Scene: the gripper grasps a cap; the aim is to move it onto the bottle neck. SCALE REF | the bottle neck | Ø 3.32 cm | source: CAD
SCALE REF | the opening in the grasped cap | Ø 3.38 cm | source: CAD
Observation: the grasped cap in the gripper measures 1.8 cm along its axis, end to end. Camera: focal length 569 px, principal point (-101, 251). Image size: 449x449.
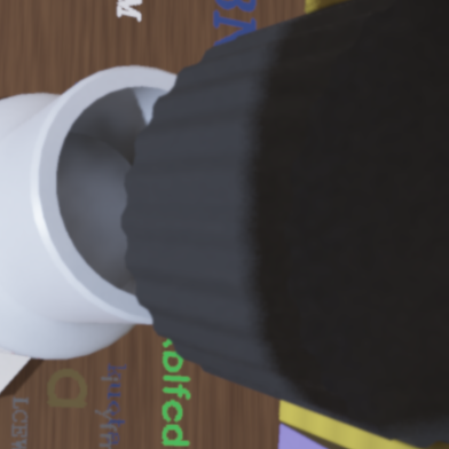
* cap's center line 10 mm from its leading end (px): (368, 213)
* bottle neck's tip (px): (154, 191)
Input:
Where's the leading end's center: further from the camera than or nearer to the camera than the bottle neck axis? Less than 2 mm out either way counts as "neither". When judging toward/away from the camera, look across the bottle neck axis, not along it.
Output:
further
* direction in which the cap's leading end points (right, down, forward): [-0.27, -0.09, 0.96]
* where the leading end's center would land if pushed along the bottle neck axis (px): (195, 226)
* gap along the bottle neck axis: 11.0 mm
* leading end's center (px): (269, 210)
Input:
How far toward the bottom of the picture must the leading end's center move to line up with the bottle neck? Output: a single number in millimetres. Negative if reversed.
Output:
-5.6
